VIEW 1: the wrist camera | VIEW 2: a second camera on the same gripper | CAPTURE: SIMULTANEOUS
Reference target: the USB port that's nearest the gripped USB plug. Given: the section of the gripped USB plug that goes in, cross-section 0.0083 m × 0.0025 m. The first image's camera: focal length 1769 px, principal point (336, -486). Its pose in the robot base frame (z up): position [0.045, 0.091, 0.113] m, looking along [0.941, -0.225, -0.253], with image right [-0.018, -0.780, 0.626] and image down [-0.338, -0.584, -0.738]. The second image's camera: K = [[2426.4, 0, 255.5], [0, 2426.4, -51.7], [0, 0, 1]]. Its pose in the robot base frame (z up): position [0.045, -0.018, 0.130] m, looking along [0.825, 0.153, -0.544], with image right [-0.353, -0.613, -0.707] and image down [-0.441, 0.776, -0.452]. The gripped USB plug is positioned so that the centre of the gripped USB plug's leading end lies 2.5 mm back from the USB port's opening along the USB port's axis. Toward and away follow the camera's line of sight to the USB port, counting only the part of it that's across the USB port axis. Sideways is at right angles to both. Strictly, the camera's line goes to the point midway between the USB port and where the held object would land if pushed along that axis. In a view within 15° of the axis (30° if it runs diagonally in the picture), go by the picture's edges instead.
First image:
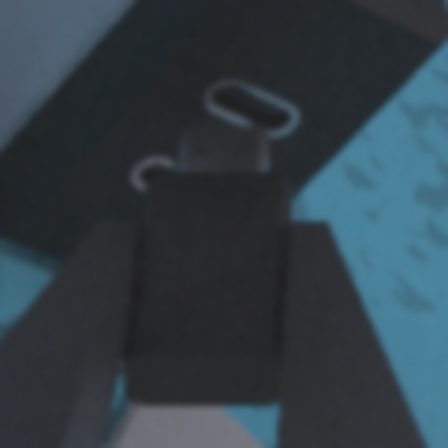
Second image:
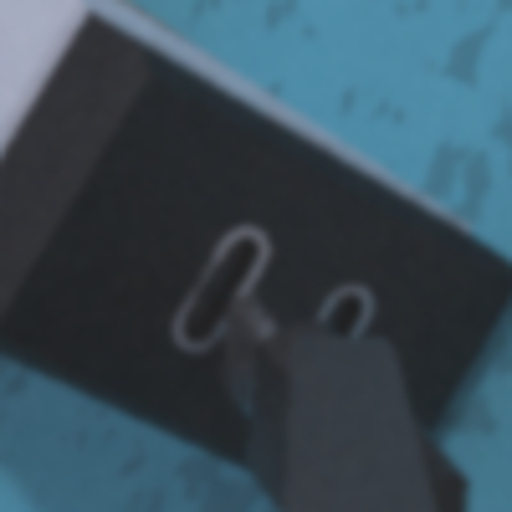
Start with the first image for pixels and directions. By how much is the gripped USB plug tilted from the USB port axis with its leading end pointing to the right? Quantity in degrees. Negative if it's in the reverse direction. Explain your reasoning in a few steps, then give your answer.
Leading end at (223, 132)
20 mm back along its center line: (209, 325)
If it were straight, that would be at (256, 321)
The difference has a component of 46.6 px to the left
At about 12.57 px/mm, that's 46.6 / 12.57 = 3.7 mm
Its back end leans asin(3.7 / 20) = 11° that way, so its leading end points to the right
Final answer: 11
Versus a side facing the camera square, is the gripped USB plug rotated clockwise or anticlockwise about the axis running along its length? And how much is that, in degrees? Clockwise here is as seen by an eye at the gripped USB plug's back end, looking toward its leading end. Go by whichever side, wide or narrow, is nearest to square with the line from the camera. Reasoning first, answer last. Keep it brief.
Across its leading end, its midline runs from (178, 132) to (268, 132)
Square to the camera, that would run from (178, 130) to (268, 135)
So it's rolled about 5° anticlockwise
Final answer: 5° anticlockwise
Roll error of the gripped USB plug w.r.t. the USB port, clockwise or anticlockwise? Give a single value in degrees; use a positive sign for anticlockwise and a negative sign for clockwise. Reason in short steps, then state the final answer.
Across its leading end, its midline runs from (178, 132) to (268, 132)
Matched to the USB port, that would run from (187, 111) to (259, 153)
So it's rolled about 40° anticlockwise
Final answer: 40
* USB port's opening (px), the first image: (251, 108)
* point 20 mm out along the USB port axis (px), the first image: (287, 290)
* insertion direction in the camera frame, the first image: [-0.19, -0.46, 0.87]
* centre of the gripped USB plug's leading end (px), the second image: (238, 340)
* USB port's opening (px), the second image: (221, 289)
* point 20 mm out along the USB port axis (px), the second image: (364, 406)
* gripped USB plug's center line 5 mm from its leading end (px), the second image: (272, 380)
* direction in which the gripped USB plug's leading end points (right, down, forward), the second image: [-0.48, -0.43, 0.76]
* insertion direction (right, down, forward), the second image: [-0.48, -0.26, 0.84]
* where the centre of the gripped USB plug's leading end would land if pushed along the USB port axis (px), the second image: (222, 326)
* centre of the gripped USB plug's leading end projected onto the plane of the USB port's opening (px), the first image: (219, 111)
